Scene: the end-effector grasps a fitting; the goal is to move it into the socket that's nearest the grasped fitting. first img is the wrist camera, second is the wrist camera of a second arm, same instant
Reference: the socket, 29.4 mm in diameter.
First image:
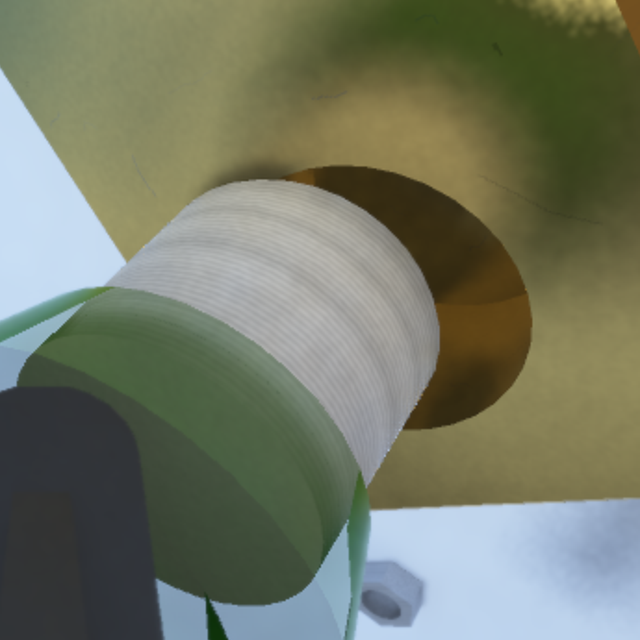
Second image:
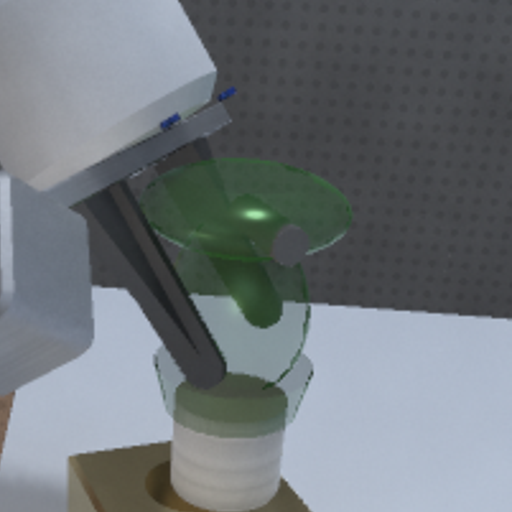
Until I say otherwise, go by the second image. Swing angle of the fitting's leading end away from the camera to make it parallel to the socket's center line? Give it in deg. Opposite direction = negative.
0
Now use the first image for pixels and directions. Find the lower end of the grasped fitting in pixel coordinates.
[292, 305]
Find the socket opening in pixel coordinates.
[359, 308]
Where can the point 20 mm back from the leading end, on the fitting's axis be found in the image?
[192, 430]
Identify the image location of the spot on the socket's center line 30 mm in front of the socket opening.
[204, 523]
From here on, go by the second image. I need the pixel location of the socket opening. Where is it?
[199, 484]
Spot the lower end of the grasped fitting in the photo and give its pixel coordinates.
[224, 484]
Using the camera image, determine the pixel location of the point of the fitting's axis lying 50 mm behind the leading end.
[237, 311]
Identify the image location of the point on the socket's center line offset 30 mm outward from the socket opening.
[205, 384]
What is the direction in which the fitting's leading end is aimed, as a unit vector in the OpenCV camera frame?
[-0.05, 0.88, 0.47]
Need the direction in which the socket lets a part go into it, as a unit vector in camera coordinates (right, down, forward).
[-0.05, 0.88, 0.48]
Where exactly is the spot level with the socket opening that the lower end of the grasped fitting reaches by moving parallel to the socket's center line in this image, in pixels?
[224, 485]
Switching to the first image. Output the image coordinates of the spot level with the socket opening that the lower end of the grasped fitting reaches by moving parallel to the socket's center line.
[293, 304]
